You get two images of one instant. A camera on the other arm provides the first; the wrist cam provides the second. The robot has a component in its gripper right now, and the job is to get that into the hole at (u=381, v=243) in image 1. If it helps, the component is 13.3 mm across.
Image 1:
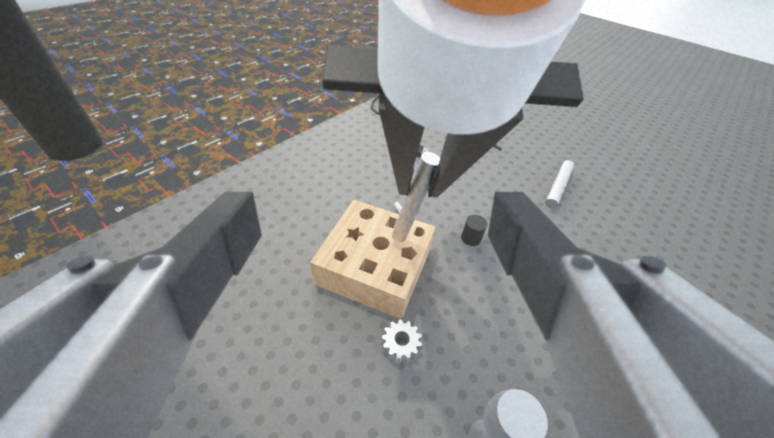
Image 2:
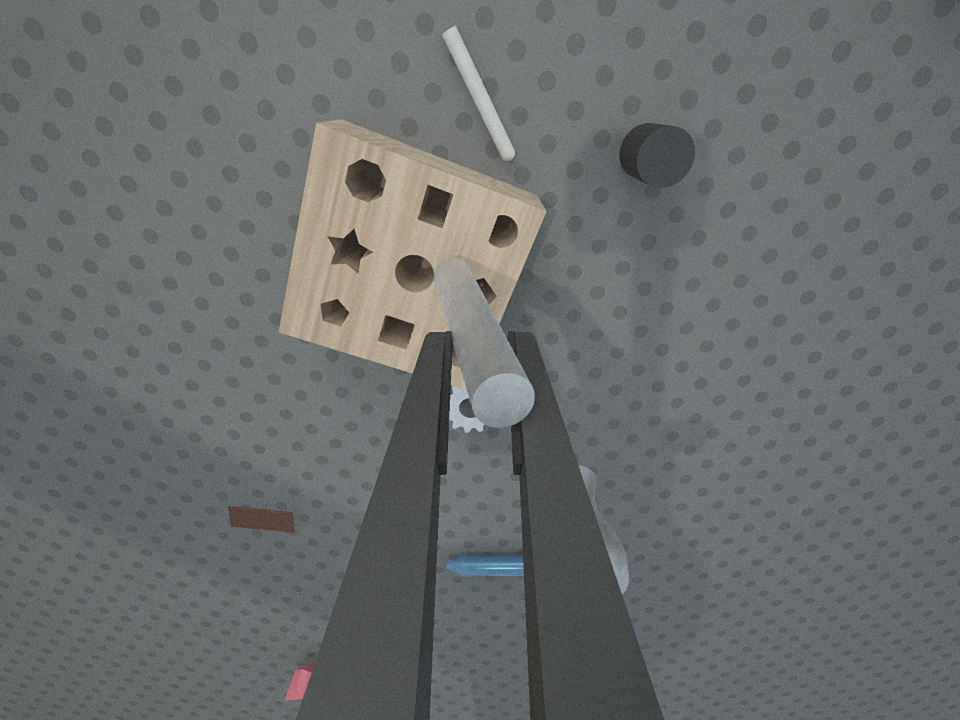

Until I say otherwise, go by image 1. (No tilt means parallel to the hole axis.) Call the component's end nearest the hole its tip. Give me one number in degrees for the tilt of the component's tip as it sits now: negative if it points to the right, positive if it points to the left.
+10°

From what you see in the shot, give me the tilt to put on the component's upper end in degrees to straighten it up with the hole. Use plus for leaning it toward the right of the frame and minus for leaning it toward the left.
-10°

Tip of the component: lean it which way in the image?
Right

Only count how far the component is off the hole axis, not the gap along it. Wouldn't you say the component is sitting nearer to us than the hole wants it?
No

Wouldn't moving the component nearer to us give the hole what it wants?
Yes

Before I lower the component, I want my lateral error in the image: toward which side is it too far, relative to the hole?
The right.
